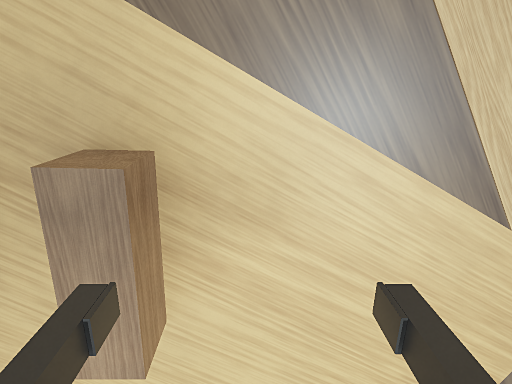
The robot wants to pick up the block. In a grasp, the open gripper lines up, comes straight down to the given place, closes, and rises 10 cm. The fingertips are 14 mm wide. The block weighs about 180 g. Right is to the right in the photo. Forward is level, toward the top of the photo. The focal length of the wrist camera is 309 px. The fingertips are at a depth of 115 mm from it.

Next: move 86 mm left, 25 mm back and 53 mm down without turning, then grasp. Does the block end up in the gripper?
Yes
